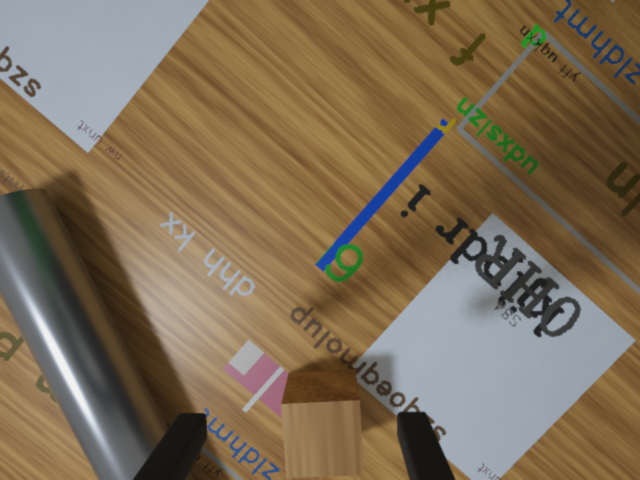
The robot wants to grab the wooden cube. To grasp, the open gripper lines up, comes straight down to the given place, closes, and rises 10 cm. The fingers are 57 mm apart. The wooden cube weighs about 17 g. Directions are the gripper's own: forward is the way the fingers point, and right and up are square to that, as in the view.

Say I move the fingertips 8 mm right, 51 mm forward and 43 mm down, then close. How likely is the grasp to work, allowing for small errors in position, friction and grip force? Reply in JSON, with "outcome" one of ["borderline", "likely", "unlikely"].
{"outcome": "borderline"}

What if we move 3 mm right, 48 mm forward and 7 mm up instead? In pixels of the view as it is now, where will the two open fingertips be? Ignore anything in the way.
(247, 349) and (387, 347)

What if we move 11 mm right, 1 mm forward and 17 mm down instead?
(245, 477) and (432, 476)

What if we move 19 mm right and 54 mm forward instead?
(287, 359) and (423, 358)

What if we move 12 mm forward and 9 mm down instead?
(218, 433) and (391, 432)
